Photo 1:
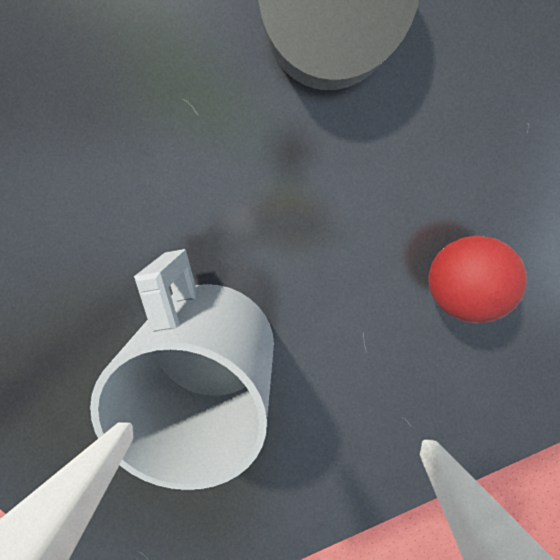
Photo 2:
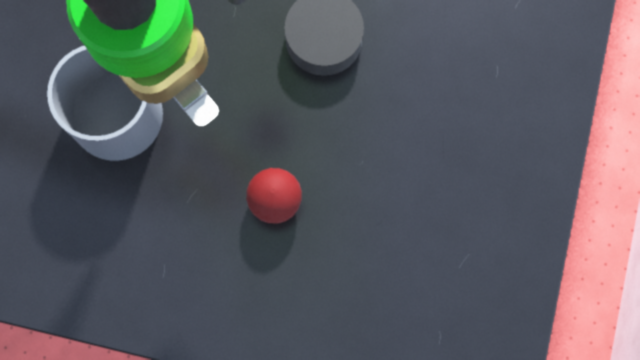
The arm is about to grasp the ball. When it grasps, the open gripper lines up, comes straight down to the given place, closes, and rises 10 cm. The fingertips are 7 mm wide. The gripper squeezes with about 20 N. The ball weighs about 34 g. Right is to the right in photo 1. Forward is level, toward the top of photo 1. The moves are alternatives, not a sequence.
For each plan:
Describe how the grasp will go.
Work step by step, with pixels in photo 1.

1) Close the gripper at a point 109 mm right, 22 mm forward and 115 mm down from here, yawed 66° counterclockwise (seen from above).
Open fingertips: (441, 319) and (533, 190)
Their height above the table: 22 mm
Way in: clear.
The fingers overlap it by 25 mm from their tips.
Width at the pads: 47 mm
Once gripped, the pads press on it head-on.
Weight: about 34 g
Center of mass: (475, 279), 1 mm horizontally from the middle of where it's gripped
The pads can hold that.
Answer: It's held firmly, and lifts cleanly.

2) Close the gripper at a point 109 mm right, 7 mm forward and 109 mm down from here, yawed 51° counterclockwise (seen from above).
Open fingertips: (427, 338) and (547, 234)
Their height above the table: 28 mm
Way in: clear.
The fingers overlap it by 20 mm from their tips.
Width at the pads: 45 mm
Once gripped, the pads press on it about 15° from head-on.
Weight: about 34 g
Center of mass: (475, 279), 6 mm horizontally from the middle of where it's gripped
The pads can hold that.
Answer: It's held firmly, and lifts cleanly.
